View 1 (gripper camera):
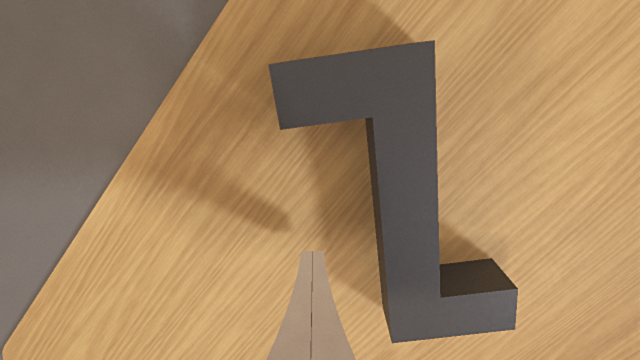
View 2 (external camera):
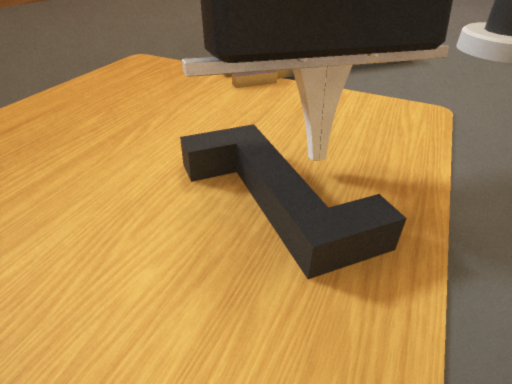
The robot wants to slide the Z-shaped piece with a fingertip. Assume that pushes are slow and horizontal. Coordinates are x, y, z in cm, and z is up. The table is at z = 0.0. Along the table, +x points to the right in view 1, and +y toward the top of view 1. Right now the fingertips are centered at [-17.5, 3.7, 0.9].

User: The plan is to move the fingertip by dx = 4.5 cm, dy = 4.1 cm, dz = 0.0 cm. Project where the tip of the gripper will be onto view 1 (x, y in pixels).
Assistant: [457, 143]

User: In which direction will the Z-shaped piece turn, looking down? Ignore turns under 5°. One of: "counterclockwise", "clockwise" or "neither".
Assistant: clockwise
